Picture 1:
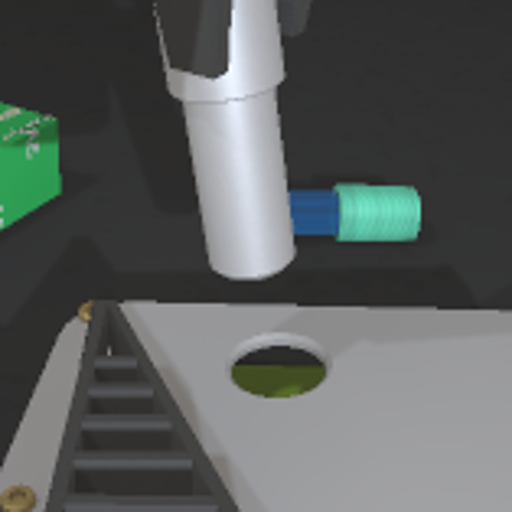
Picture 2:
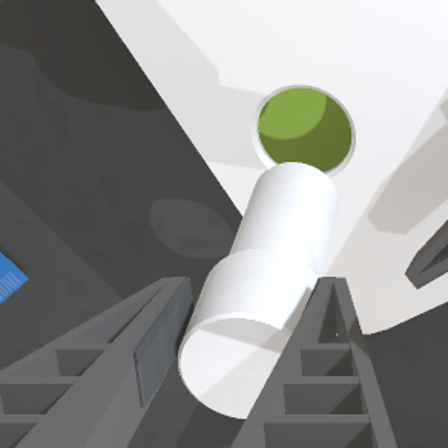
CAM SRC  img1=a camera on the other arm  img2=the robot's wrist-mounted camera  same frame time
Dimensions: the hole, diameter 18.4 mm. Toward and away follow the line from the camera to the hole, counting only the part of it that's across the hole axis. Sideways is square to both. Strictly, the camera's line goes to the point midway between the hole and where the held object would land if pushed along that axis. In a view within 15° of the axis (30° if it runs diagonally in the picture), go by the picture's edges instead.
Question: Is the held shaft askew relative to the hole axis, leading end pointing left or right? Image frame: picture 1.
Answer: right
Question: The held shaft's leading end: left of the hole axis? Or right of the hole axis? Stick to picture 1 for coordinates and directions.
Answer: left
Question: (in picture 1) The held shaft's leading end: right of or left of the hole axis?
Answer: left
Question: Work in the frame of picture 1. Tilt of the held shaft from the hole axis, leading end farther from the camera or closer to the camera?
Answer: closer
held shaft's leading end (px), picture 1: (253, 264)
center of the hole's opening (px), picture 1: (278, 364)
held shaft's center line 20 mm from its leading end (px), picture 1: (238, 159)
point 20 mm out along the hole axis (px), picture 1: (276, 273)
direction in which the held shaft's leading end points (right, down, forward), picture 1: [0.16, 0.85, 0.50]
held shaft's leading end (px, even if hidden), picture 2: (297, 195)
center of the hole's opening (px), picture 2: (303, 135)
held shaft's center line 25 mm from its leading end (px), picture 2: (275, 270)
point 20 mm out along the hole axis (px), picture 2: (285, 174)
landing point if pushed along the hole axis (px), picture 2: (316, 151)
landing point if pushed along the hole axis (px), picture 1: (257, 364)
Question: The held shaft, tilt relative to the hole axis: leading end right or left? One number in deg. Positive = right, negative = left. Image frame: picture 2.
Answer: -3
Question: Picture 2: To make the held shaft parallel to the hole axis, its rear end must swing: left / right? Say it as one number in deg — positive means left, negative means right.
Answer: 3
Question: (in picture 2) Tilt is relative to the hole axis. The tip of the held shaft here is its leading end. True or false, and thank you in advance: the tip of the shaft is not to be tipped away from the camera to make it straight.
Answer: False
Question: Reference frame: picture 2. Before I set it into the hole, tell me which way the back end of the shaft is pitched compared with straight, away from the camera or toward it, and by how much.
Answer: Away from the camera by 5°
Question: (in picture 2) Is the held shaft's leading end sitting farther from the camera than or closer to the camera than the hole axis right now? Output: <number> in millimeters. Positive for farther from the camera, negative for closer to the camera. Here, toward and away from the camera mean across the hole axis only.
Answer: 2.0
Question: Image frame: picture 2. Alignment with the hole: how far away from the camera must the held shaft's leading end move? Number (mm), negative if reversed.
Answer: -2.0
